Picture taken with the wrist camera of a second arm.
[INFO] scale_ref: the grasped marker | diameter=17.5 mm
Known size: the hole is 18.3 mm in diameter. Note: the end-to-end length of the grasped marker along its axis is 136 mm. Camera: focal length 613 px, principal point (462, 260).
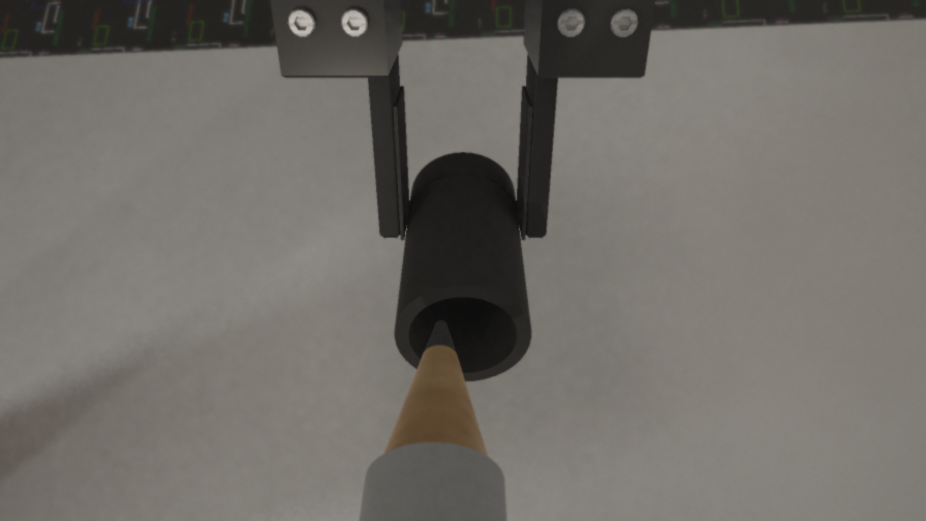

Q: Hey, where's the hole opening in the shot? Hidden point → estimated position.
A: (462, 337)
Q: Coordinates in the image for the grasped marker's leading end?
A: (441, 324)
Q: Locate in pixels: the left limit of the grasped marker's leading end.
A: (435, 324)
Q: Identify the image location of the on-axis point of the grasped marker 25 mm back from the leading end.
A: (435, 462)
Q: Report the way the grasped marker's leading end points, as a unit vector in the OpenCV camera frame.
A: [0.00, -0.63, 0.78]
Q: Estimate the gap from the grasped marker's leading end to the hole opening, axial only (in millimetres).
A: 2 mm
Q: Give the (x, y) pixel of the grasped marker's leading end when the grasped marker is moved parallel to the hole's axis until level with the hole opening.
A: (441, 315)
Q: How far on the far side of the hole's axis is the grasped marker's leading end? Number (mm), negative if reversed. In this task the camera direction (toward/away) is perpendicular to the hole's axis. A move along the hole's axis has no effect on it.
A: -5
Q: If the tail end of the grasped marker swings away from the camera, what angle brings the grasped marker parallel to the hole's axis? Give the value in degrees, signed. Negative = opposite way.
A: 0.0
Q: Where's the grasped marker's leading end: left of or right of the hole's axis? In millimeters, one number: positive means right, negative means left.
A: -4
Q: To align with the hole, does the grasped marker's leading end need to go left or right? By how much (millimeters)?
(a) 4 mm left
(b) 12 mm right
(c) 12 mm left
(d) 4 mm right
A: d
